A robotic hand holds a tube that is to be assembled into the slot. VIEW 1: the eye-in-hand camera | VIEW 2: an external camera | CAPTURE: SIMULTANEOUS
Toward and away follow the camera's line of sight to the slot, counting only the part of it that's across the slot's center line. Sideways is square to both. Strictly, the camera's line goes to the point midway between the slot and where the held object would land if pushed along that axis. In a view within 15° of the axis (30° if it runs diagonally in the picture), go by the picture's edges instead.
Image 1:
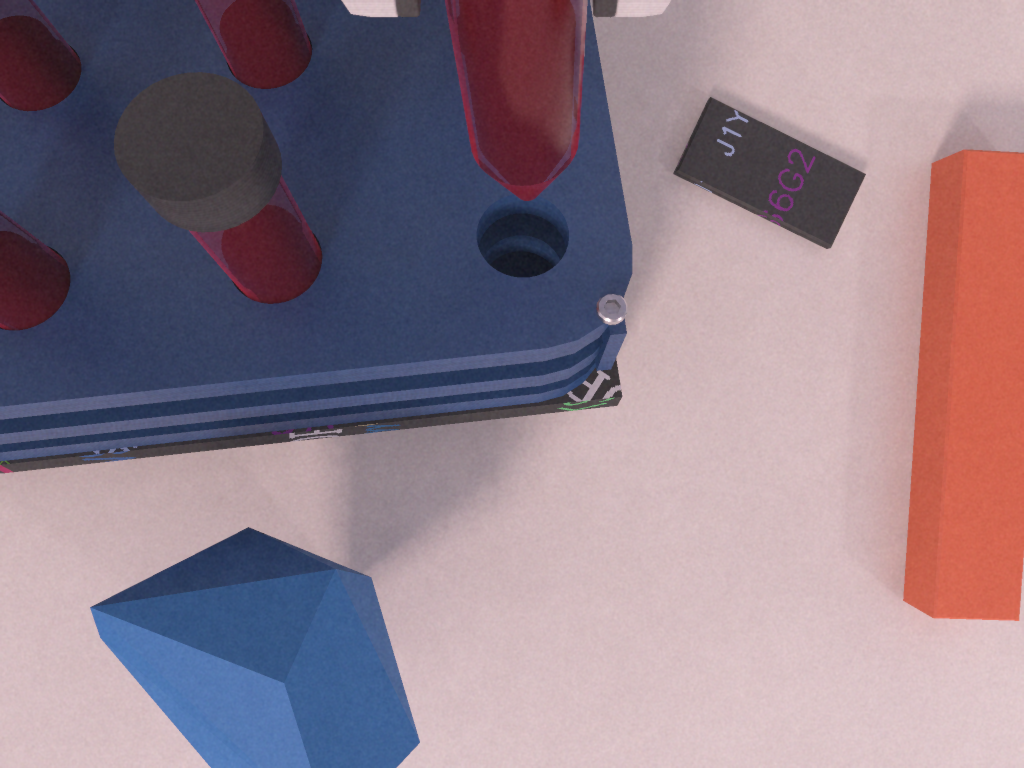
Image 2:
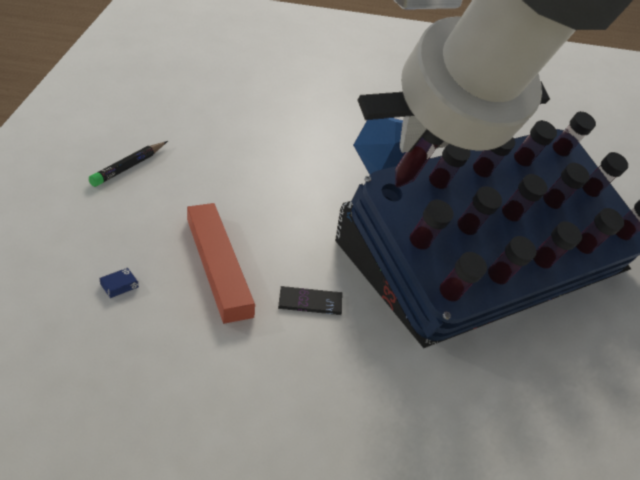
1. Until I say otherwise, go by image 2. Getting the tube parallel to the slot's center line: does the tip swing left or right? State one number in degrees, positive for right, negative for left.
+3

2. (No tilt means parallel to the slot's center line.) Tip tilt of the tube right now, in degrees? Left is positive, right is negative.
+3°

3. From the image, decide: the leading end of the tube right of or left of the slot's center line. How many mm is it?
Right, 1 mm

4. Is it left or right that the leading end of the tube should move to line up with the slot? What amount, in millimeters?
Left, 1 mm

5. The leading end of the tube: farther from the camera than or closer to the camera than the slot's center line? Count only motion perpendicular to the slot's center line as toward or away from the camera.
Closer

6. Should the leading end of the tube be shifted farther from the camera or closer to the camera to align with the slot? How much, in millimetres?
Farther, 2 mm

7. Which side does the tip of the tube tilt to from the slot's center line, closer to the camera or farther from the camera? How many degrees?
Closer, 2°

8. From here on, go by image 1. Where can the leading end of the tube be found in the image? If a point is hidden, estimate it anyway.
(527, 190)

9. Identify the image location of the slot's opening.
(522, 234)

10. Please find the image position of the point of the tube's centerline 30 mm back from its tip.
(519, 59)

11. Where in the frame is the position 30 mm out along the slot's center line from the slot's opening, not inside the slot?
(526, 131)

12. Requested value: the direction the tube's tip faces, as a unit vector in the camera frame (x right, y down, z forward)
[0.05, 0.28, 0.96]

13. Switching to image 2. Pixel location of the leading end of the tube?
(397, 185)

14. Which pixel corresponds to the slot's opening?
(392, 192)

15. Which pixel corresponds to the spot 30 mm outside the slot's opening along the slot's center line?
(406, 167)

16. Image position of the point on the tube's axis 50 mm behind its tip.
(427, 140)

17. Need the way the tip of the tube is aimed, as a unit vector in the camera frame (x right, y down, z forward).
[-0.30, 0.53, 0.79]

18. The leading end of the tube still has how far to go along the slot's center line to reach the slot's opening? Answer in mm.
11 mm

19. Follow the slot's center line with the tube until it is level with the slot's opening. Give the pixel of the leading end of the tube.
(392, 194)

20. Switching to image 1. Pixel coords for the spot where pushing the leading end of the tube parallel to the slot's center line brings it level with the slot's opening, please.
(525, 224)

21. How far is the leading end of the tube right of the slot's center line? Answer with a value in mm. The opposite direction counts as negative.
0
